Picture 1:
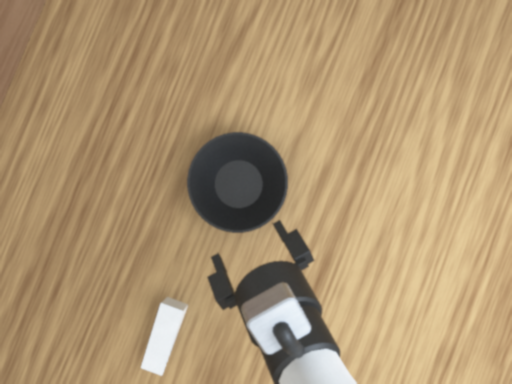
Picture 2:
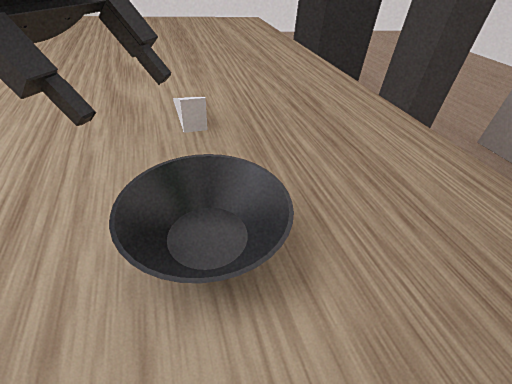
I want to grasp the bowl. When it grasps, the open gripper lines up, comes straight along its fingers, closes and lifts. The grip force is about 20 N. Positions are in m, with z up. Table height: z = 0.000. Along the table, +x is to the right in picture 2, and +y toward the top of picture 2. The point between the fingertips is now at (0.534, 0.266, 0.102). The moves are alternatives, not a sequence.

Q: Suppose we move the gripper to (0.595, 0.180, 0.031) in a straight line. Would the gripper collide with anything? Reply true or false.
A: true

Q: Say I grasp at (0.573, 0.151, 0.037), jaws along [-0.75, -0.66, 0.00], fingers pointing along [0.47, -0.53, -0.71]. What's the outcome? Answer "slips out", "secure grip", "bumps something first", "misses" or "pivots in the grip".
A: pivots in the grip
